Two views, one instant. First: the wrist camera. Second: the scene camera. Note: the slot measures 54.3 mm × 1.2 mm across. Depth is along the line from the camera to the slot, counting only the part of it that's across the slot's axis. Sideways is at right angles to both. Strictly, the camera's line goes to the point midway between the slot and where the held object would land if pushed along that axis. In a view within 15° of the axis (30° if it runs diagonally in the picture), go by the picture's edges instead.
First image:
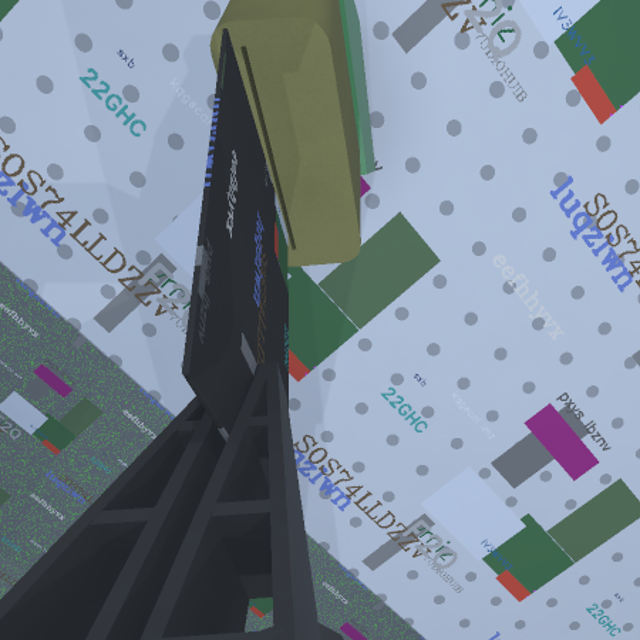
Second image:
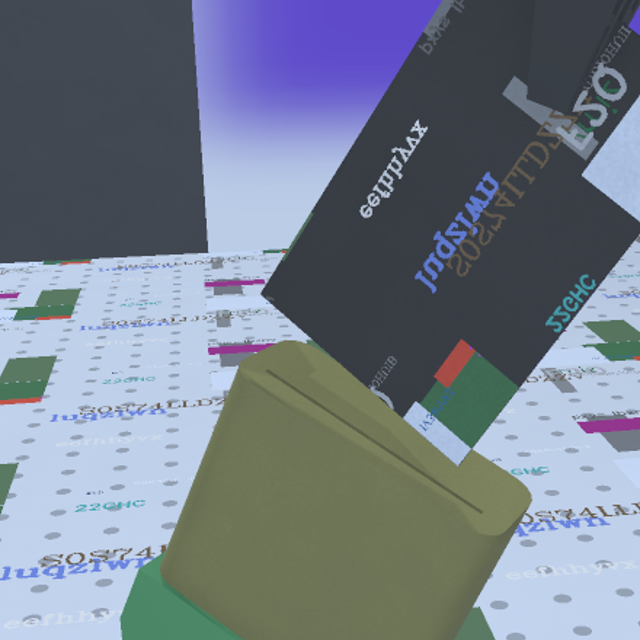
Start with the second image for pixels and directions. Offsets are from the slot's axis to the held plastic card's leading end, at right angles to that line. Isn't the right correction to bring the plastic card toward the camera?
Yes
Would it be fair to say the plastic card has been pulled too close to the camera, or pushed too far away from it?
pushed
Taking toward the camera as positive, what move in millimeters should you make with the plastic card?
2.6 mm
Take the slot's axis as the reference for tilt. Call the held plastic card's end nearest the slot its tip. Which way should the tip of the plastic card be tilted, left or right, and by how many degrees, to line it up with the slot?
Right, 9 degrees
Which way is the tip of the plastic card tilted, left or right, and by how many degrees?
Left, 9 degrees
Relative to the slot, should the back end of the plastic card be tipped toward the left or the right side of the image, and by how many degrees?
Toward the left side, 9 degrees
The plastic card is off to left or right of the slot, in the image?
Left
